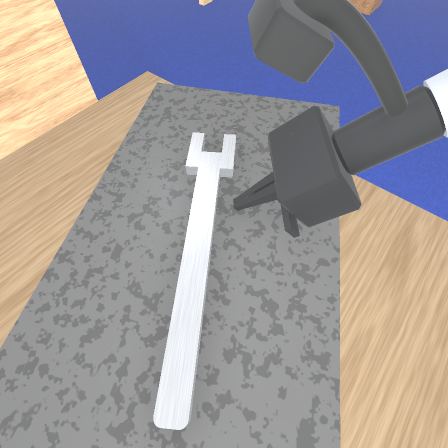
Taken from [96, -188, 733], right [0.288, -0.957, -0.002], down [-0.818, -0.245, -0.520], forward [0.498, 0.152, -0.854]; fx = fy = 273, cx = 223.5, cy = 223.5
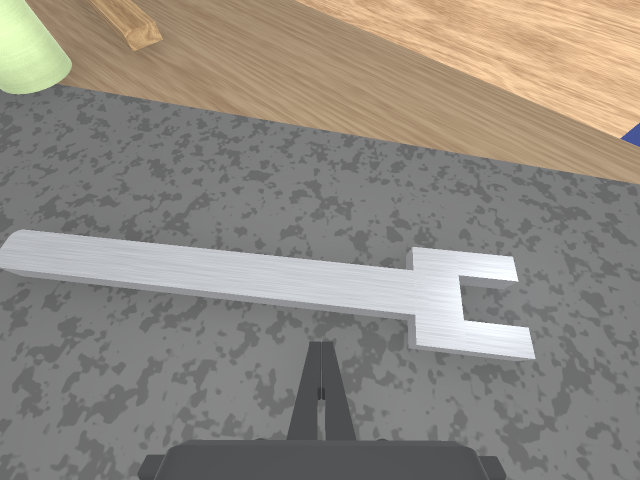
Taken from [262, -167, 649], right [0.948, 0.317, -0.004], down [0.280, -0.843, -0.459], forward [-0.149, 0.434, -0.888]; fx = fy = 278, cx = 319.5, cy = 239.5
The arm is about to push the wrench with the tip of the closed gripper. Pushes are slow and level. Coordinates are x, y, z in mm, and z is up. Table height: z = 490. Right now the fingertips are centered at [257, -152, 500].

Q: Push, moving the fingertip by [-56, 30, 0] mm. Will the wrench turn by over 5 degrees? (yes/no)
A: no
